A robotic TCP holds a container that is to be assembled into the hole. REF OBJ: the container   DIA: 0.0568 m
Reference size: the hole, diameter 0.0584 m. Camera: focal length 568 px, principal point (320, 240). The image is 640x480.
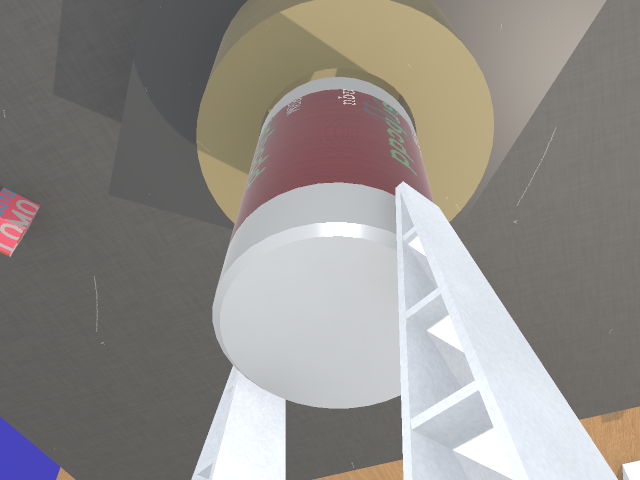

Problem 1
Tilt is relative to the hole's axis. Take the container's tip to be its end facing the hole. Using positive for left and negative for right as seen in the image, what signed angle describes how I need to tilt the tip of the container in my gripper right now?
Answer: 3°

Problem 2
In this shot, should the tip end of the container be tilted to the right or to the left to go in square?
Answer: It should be tilted to the left.

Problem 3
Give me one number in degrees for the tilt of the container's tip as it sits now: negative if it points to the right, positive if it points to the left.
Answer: -3°

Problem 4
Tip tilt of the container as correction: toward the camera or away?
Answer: As correction, the tip should be tilted 3° toward the camera.

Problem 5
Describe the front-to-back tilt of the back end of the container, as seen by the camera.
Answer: Leaning toward the camera

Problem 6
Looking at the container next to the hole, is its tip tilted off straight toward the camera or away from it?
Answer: Its tip is tilted off away from the camera.
